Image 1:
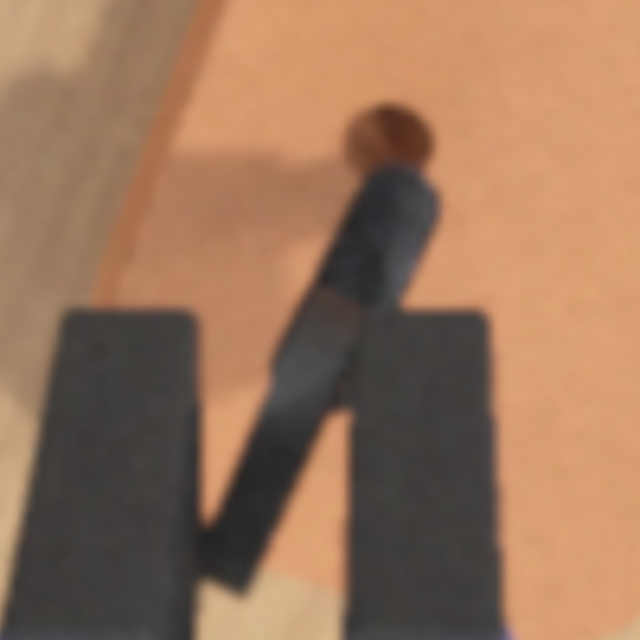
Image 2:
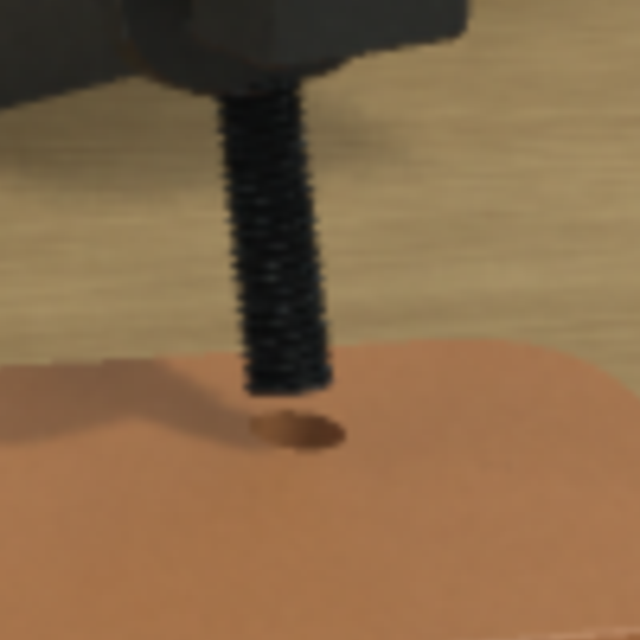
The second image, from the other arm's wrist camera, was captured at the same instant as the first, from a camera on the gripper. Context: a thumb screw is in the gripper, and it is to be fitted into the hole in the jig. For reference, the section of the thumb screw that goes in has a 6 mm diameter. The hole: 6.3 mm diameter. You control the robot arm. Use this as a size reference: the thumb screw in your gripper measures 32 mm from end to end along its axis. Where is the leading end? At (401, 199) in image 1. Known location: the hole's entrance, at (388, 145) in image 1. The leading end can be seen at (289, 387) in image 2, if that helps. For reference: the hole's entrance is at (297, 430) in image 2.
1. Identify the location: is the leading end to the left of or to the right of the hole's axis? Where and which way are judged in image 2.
left
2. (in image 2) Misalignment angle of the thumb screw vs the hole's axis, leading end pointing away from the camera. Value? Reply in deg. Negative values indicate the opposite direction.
-9
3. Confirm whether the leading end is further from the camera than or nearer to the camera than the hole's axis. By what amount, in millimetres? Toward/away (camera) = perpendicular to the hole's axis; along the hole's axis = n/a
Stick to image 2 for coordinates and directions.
nearer, 2.0 mm
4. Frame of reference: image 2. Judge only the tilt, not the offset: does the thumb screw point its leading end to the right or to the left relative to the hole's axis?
right
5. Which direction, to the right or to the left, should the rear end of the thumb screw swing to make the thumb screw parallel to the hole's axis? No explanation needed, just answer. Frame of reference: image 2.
right
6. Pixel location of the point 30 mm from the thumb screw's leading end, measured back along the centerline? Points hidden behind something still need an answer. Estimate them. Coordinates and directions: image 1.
(259, 490)
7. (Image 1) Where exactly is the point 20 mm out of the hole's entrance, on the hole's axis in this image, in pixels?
(385, 316)
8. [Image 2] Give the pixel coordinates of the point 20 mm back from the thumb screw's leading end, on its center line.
(256, 73)
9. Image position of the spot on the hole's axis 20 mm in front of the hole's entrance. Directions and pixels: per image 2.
(329, 132)
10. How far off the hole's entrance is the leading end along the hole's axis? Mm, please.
3.6 mm
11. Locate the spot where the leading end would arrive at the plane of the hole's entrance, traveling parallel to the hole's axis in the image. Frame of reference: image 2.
(284, 441)
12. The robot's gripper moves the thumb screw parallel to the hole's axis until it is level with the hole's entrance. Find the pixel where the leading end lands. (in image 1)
(401, 171)
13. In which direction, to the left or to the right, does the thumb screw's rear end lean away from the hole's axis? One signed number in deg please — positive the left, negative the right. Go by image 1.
15
